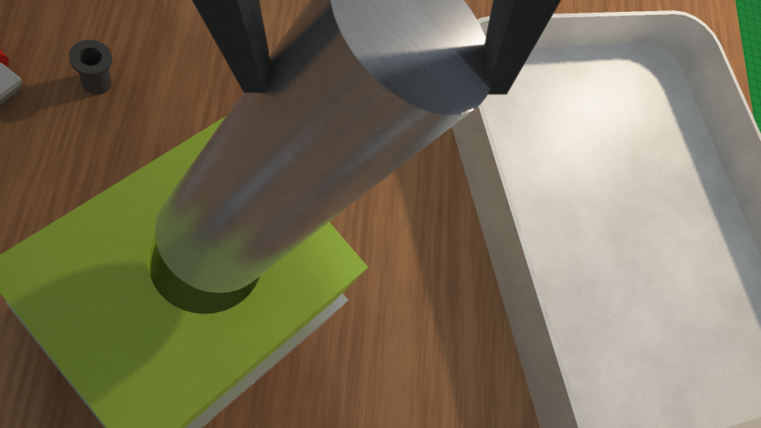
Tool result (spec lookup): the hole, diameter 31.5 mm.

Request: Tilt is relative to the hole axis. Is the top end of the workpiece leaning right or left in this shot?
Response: Right.
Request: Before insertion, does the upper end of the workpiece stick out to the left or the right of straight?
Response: right
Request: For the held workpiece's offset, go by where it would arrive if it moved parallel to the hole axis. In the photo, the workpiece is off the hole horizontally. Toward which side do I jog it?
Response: The left side
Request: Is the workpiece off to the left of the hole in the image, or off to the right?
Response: It's off to the right.
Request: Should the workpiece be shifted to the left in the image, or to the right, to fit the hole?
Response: It should be shifted to the left.
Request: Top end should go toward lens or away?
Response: toward
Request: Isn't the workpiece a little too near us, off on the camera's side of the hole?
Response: No
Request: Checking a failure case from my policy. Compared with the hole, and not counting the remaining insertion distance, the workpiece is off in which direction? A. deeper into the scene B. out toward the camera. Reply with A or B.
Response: A
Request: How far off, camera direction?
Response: 1.7 mm too far from the camera.
